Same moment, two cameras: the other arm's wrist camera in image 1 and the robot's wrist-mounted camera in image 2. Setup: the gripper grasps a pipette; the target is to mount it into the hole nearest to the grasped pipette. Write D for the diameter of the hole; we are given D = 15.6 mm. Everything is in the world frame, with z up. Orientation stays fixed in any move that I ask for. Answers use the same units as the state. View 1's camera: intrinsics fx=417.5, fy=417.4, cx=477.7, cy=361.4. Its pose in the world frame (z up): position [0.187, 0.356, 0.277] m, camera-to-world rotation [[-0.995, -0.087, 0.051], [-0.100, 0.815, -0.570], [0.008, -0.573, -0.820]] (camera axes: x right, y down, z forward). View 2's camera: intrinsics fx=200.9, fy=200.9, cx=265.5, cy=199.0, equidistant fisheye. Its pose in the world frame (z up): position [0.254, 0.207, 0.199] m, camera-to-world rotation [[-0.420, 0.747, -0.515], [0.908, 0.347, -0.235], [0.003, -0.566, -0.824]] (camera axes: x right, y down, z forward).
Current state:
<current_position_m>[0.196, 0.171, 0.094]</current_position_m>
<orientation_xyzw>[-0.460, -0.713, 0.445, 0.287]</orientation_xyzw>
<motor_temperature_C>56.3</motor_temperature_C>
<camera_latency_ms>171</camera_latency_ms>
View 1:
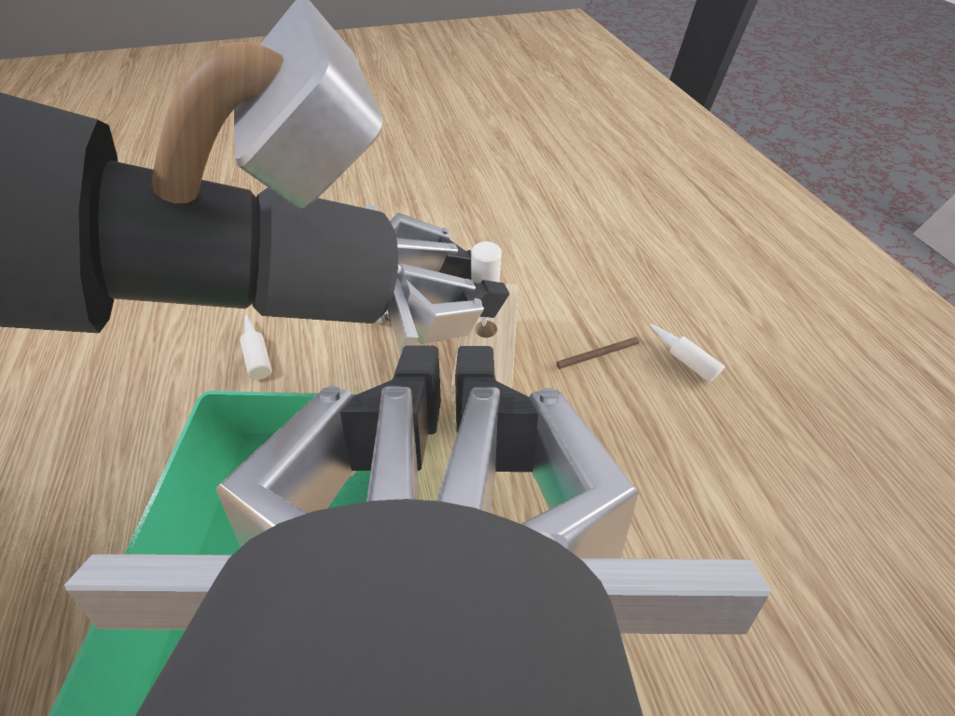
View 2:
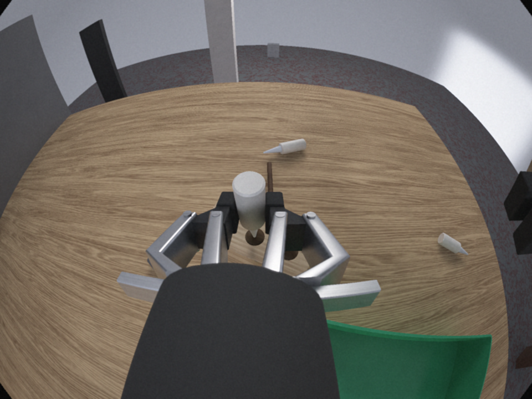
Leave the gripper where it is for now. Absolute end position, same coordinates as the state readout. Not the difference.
[0.196, 0.171, 0.094]

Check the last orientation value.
[-0.460, -0.713, 0.445, 0.287]

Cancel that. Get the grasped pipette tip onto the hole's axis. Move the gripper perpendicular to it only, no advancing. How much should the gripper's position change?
[-0.002, -0.001, 0.000]
